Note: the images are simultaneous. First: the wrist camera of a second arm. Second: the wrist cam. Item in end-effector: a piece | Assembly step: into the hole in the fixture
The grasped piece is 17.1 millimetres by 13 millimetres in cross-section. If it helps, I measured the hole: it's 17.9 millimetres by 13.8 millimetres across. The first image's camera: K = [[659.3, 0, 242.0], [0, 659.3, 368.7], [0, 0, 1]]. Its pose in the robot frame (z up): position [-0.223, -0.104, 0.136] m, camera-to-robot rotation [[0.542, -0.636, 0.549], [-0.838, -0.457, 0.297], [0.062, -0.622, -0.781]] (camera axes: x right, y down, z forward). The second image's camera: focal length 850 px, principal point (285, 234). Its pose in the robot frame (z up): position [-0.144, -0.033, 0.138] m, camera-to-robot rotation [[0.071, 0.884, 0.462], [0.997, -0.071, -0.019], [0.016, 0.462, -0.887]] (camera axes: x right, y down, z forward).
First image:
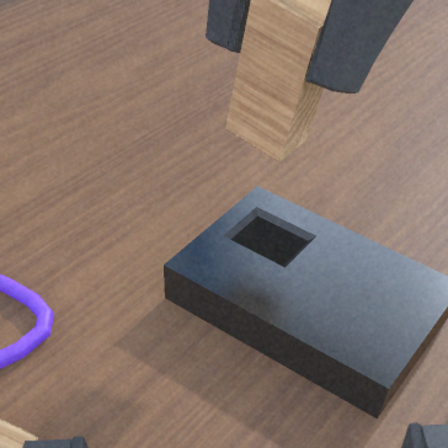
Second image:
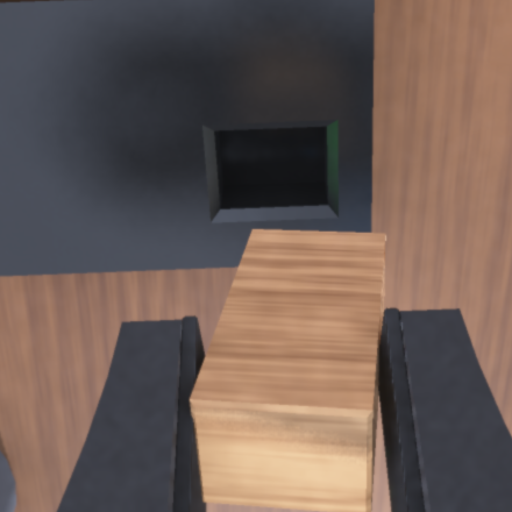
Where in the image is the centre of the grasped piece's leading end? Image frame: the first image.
(266, 135)

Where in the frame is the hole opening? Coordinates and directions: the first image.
(270, 235)

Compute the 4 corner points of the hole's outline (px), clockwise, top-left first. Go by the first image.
(230, 235), (257, 211), (309, 236), (283, 262)

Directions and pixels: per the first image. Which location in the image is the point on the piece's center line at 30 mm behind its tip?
(295, 22)

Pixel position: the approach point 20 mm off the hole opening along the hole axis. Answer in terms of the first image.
(277, 176)

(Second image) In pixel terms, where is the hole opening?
(272, 172)

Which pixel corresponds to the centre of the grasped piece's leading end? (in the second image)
(319, 273)

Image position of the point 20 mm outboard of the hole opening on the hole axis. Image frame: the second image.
(272, 230)

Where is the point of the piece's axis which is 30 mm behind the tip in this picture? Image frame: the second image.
(289, 424)

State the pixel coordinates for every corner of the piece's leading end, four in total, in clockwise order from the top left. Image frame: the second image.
(257, 230), (381, 234), (380, 314), (261, 309)

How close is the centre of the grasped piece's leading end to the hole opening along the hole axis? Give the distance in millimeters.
28.4 mm

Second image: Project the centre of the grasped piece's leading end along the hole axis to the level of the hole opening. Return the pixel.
(310, 184)

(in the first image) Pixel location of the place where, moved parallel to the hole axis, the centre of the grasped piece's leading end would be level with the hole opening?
(257, 223)

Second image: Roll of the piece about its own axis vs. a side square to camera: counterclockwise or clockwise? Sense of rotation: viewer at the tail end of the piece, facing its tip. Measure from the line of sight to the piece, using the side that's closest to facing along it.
Counterclockwise

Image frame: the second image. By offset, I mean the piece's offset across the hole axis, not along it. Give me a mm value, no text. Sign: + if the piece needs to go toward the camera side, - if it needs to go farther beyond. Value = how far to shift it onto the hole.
2.5

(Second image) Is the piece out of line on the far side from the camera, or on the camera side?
On the far side from the camera, 2.5 mm.

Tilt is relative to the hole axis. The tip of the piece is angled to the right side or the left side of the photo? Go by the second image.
It is angled to the right side.

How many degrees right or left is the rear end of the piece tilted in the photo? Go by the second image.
9° left.

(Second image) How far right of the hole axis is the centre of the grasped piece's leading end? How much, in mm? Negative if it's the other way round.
6.0

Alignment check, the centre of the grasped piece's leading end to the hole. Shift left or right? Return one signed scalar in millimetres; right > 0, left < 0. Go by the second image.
-6.0

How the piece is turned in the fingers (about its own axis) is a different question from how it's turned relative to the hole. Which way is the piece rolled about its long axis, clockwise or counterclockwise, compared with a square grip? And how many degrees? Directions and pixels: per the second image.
0°

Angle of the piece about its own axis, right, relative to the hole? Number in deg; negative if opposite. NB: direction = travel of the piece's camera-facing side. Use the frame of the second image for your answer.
0

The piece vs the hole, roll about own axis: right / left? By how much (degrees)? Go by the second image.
0°

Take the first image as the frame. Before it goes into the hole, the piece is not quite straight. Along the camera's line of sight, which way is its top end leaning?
Toward the camera

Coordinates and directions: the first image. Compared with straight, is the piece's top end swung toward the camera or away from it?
The top end is swung toward the camera.
